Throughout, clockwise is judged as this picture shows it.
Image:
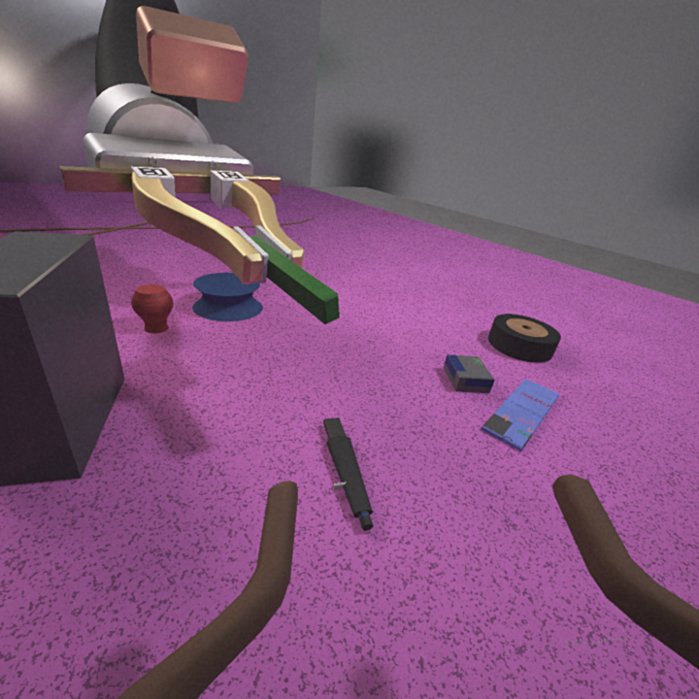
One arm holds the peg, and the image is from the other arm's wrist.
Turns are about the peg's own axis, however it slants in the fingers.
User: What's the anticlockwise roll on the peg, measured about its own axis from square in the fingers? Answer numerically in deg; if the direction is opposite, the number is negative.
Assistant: 13.8
